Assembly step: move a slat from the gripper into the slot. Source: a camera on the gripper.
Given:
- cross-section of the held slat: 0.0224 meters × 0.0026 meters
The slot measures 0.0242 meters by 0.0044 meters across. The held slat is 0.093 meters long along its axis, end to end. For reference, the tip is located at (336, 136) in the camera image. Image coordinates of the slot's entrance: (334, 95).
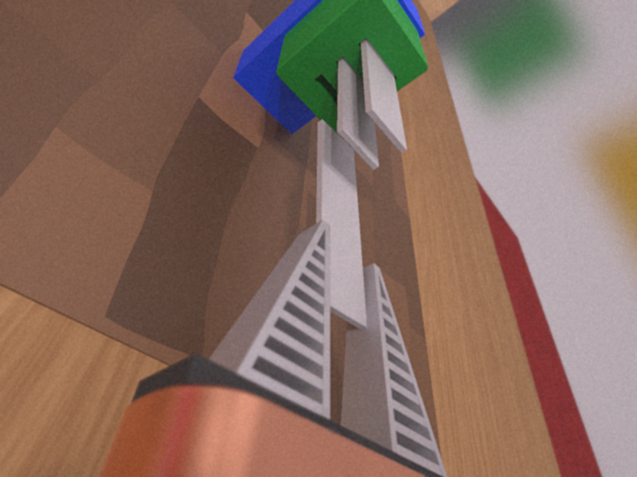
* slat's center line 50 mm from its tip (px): (338, 215)
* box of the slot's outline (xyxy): [314, 73, 353, 115]
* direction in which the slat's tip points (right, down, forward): [0.01, -0.76, 0.65]
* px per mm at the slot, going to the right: 2.1
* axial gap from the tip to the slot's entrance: 23 mm
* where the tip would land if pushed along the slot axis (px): (336, 110)

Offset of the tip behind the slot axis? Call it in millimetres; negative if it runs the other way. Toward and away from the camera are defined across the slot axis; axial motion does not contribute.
8

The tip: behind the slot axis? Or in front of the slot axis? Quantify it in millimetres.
behind, 8 mm

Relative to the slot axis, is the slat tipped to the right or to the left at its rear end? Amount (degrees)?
right, 2°

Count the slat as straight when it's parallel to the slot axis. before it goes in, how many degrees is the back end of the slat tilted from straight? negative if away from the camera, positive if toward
-2°

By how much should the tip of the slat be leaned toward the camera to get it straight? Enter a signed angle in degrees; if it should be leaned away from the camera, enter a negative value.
-2°
